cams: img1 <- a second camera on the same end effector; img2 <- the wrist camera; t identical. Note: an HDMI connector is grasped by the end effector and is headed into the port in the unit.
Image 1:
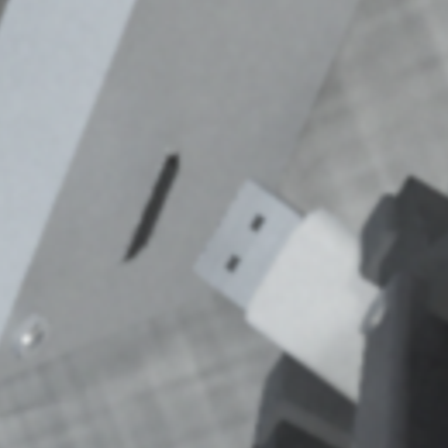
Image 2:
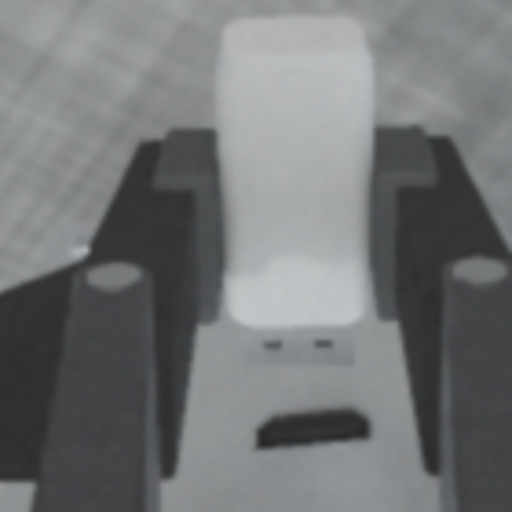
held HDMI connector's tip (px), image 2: x=298, y=353
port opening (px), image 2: x=312, y=428
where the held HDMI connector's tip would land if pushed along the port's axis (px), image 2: x=306, y=389
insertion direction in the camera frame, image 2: [0.14, 0.80, 0.58]
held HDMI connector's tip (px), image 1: x=225, y=221

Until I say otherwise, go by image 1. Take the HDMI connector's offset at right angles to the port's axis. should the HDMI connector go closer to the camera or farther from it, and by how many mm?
closer to the camera, 5.6 mm

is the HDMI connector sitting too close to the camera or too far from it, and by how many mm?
too far from the camera, 5.6 mm
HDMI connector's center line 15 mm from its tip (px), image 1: x=320, y=290

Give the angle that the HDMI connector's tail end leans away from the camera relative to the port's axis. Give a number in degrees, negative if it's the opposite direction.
2
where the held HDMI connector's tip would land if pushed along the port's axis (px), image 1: x=178, y=196

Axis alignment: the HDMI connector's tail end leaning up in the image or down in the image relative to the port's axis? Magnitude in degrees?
7 degrees down

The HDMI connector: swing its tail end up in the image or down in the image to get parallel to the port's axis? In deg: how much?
7 degrees up
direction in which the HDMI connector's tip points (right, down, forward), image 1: [-0.80, -0.56, 0.20]
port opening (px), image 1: x=154, y=206
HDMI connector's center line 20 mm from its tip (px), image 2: x=296, y=239

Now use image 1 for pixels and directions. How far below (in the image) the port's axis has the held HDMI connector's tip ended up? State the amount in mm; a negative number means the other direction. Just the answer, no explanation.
-2.6
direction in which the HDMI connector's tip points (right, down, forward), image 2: [0.01, 0.81, 0.59]
